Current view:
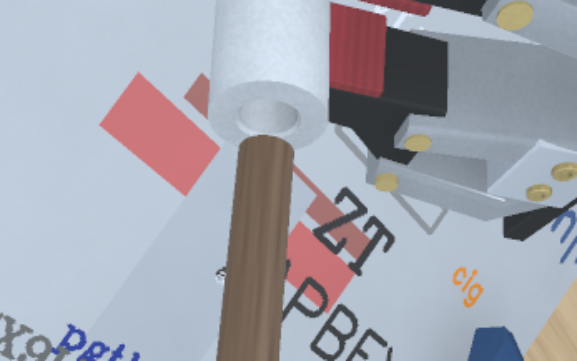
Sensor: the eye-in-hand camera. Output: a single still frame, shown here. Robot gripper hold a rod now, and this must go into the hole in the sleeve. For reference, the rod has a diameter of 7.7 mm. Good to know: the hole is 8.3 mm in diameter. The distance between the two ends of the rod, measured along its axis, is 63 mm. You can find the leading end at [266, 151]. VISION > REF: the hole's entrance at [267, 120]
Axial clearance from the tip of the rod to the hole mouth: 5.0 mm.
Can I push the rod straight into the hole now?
Not yet. Swing the rod's rear end 2.2° to the right, pivoting on its leading end. Then slide it straight in.
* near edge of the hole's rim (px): [268, 101]
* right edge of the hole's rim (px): [297, 121]
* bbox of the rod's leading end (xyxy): [238, 135, 294, 166]
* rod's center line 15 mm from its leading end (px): [257, 251]
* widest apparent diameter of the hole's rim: 59 px
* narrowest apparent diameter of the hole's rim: 35 px
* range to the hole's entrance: 9.2 cm
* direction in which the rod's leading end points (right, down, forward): [0.07, -0.95, 0.31]
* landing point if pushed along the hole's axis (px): [267, 120]
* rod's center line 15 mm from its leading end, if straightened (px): [261, 252]
